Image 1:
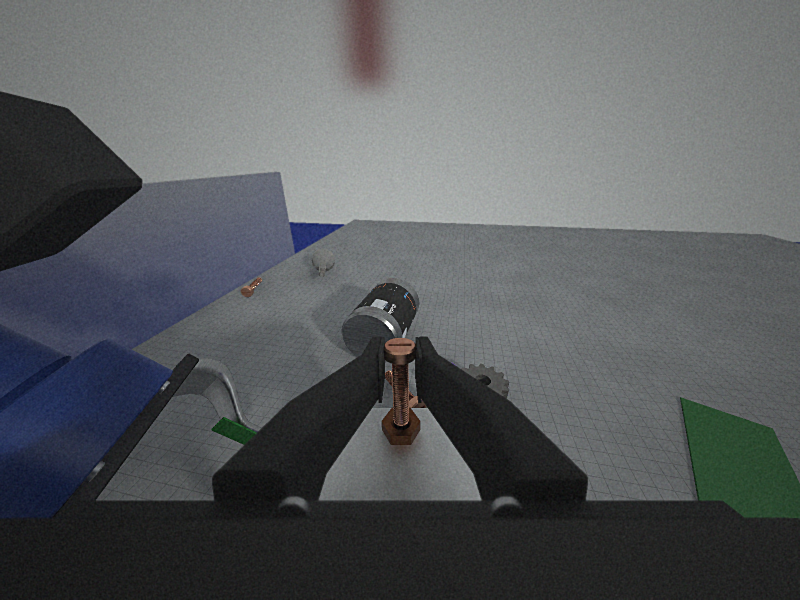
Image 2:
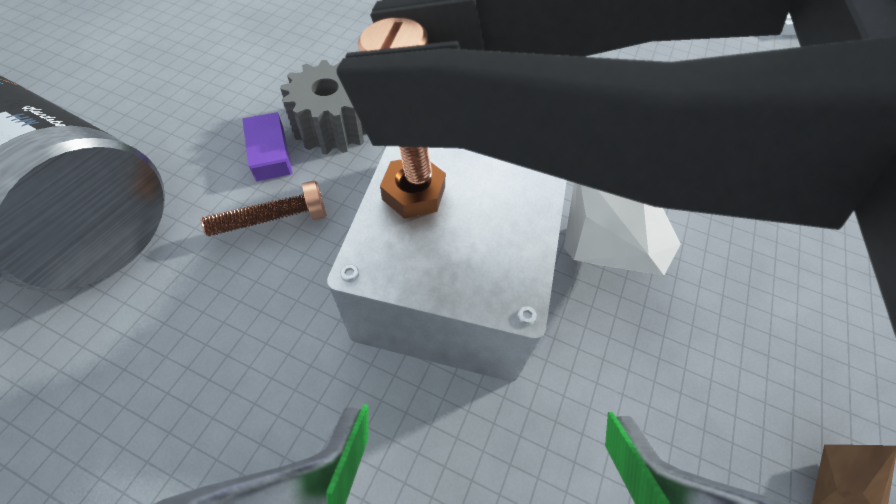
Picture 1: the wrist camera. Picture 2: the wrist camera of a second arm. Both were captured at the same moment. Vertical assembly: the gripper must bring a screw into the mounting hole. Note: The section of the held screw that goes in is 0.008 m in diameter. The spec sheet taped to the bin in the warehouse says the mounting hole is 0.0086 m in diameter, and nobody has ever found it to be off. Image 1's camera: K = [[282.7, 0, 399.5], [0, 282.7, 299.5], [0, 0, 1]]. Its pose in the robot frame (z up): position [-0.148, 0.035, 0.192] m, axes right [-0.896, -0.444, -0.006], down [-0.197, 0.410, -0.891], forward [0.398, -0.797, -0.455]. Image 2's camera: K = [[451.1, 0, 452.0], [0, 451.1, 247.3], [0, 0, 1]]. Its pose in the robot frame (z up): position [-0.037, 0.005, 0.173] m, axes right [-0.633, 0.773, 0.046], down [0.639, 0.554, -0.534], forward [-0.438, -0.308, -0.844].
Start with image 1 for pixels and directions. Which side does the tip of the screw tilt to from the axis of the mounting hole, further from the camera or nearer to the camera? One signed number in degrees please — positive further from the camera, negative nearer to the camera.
-7

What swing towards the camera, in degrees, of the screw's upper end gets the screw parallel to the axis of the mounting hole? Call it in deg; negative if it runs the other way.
7

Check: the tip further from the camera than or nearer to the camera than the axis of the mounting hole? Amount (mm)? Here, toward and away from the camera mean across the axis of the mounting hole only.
Nearer, 1.7 mm
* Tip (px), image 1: (401, 420)
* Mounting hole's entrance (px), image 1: (401, 421)
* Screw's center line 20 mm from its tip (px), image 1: (400, 387)
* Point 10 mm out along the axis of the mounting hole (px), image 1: (400, 407)
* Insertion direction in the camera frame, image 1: [0.01, 0.89, 0.45]
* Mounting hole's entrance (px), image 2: (413, 179)
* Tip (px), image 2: (418, 174)
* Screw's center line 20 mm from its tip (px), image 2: (408, 121)
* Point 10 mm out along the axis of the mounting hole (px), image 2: (412, 155)
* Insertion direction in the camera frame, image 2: [-0.05, 0.53, 0.84]
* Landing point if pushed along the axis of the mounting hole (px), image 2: (418, 180)
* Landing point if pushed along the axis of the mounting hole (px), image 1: (401, 423)

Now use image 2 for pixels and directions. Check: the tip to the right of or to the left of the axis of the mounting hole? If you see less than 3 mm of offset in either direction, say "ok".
ok

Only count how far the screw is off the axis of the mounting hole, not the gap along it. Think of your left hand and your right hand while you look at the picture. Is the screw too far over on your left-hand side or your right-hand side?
It's too far over on the right-hand side.
